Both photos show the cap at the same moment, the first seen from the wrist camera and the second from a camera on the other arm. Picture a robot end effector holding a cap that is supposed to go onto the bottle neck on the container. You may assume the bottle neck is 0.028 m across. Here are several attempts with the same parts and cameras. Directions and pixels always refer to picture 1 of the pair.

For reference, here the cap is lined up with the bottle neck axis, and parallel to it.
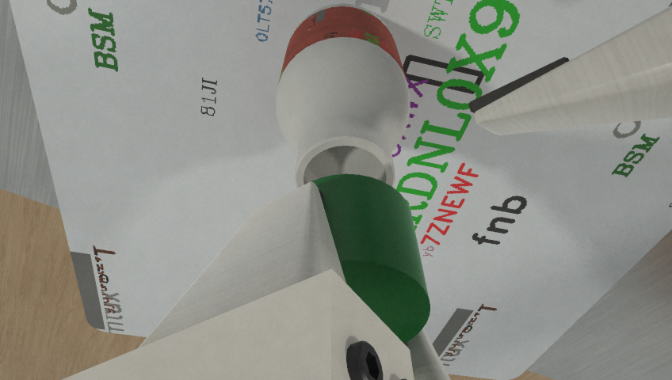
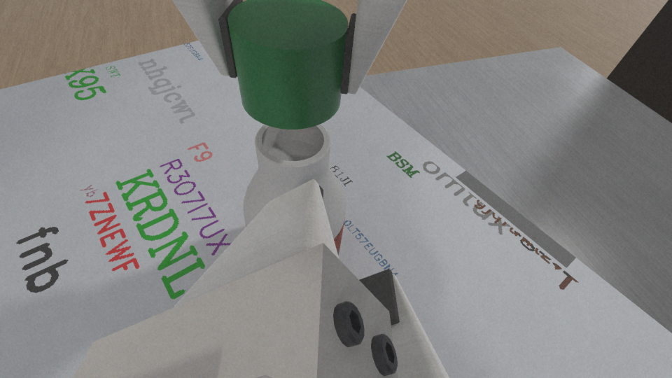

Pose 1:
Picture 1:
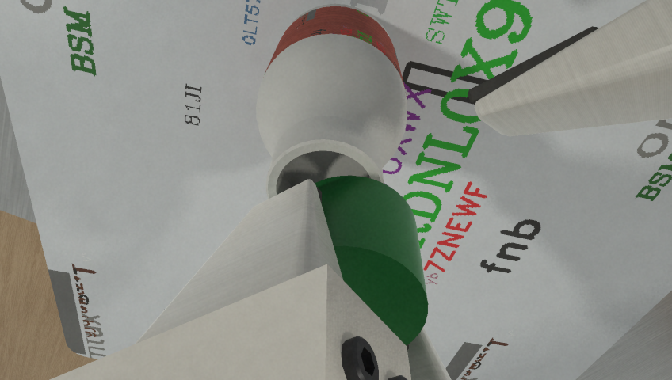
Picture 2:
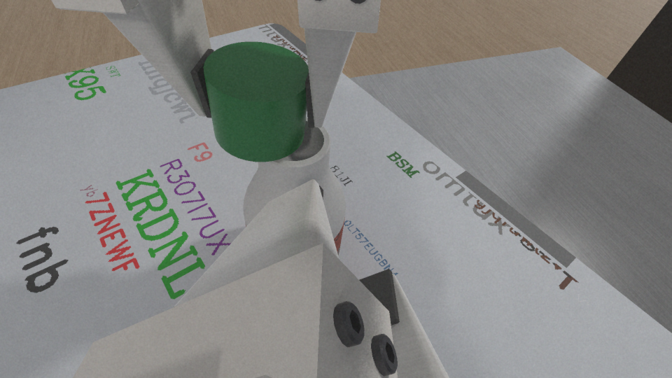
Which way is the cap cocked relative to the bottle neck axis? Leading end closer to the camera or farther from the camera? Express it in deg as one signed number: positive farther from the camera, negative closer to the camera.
4

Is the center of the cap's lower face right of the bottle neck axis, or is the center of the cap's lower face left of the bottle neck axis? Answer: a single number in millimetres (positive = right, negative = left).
7

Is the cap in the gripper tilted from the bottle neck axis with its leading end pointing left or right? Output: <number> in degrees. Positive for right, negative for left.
2

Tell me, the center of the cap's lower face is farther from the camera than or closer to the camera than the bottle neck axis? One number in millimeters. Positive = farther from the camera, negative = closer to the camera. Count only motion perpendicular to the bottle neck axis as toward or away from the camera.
10

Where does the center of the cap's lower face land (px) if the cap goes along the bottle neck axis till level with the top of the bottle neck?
(350, 227)

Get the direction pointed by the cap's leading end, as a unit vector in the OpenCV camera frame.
[0.07, -0.53, 0.85]

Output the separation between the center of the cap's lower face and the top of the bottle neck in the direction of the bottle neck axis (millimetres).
1

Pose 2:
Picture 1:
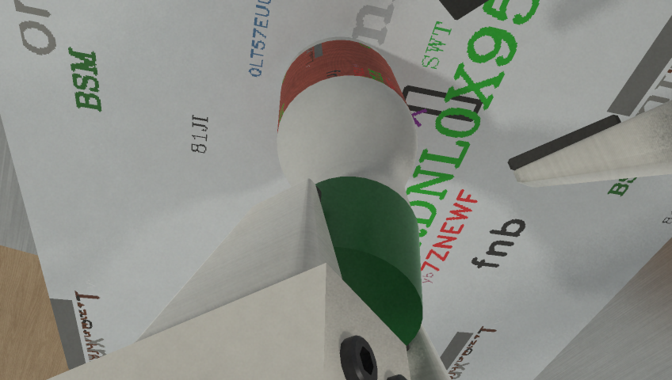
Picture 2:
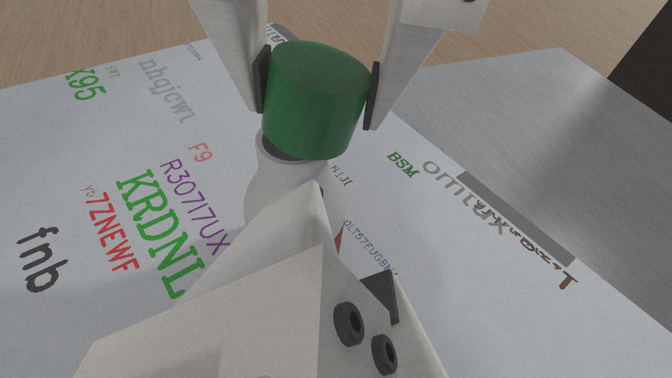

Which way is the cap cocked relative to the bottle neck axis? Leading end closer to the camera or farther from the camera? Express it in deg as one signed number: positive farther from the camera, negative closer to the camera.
7

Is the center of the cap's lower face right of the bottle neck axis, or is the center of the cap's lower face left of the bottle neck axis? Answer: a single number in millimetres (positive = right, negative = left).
-2

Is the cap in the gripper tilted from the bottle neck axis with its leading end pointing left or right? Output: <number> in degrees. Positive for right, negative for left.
11

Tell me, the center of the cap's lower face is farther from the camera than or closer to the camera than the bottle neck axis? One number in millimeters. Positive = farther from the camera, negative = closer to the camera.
-4

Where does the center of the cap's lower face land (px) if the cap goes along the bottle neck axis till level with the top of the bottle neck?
(350, 220)

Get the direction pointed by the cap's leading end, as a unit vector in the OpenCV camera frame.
[0.13, -0.53, 0.84]

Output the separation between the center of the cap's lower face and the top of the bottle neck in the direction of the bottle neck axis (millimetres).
4

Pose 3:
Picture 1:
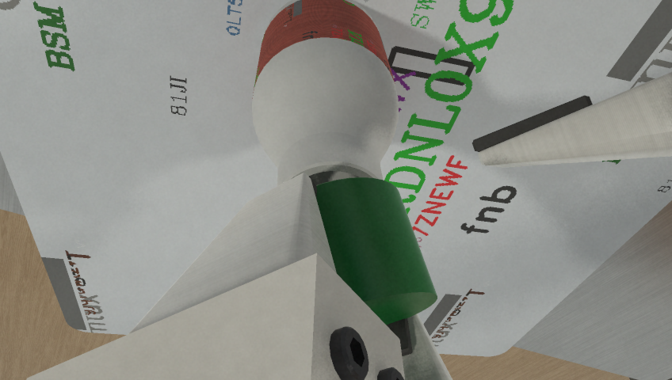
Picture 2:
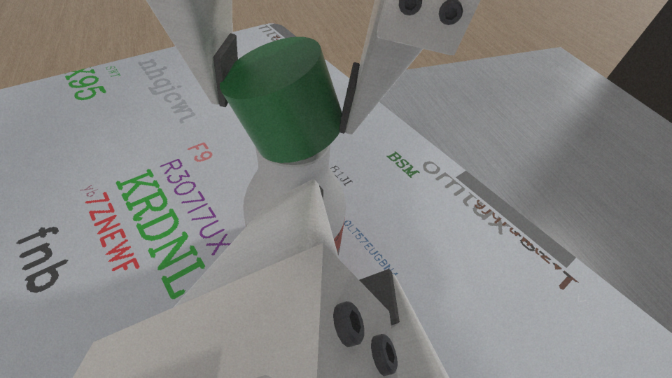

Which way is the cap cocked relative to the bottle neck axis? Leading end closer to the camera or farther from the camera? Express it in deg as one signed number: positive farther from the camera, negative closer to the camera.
-18

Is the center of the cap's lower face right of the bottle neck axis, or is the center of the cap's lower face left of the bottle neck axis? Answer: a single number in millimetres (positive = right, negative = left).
0

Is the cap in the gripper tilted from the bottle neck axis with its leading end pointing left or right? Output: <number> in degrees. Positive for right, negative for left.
-11

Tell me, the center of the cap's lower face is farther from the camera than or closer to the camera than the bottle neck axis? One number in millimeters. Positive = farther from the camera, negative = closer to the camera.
-4

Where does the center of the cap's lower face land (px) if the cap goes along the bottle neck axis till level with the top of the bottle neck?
(332, 194)

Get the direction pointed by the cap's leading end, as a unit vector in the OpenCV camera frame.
[-0.24, -0.85, 0.47]

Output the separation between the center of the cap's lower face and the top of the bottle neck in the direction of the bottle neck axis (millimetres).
6
